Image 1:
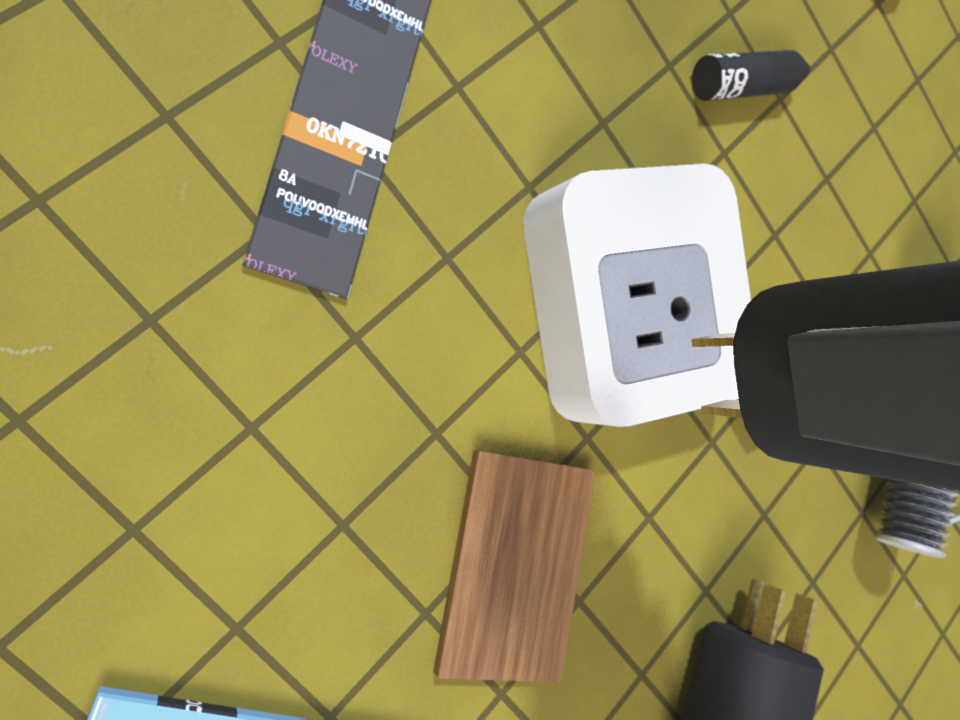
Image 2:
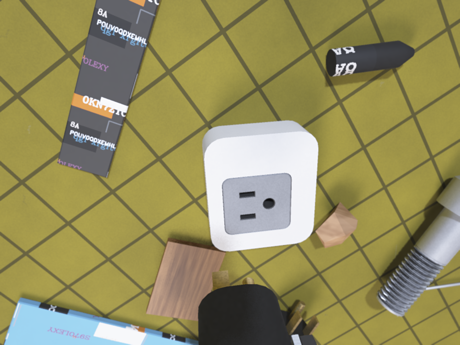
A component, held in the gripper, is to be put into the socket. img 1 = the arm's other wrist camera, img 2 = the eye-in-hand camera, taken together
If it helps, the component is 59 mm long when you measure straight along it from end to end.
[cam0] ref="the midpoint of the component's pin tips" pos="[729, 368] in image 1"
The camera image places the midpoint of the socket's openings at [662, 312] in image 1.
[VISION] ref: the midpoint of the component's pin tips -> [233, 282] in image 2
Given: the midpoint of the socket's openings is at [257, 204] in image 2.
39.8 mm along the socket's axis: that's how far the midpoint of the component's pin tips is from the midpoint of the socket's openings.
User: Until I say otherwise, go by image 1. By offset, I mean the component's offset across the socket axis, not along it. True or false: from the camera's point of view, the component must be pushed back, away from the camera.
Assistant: True

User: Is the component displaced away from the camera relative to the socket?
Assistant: No
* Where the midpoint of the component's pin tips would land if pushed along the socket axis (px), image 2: [223, 228]
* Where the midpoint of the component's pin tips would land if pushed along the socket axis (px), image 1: [609, 370]

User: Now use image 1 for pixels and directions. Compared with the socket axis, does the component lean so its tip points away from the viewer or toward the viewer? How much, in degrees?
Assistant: Away, 1 degree
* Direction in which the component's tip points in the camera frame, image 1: [-0.39, 0.00, 0.92]
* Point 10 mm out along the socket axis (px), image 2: [261, 214]
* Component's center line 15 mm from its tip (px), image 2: [238, 312]

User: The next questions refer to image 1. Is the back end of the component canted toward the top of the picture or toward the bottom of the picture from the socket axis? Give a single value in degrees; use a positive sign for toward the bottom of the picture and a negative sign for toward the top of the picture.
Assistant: +1
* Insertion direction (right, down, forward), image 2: [-0.13, -0.40, 0.91]

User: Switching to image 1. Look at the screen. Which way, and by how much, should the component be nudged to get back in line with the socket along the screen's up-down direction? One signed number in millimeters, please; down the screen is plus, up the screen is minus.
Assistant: -13 mm

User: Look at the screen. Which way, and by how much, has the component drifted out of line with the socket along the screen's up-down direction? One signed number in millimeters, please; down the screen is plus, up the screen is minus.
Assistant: +13 mm
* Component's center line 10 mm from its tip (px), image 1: [769, 369]
